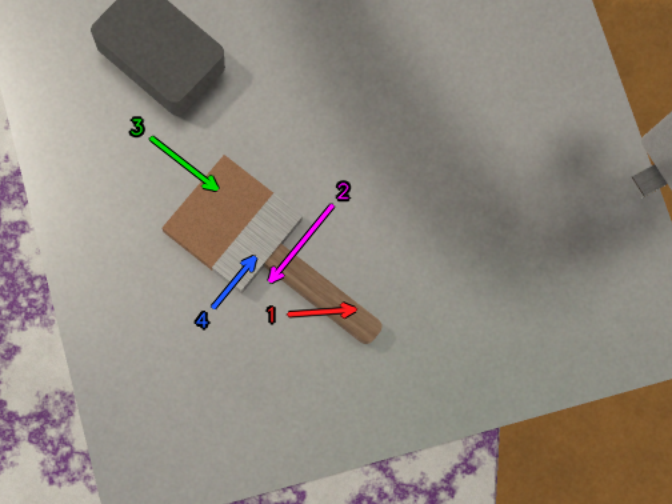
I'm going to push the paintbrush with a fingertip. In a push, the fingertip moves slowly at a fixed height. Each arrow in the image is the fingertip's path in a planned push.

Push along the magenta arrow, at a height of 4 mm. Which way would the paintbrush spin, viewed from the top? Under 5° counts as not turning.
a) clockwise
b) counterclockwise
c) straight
a
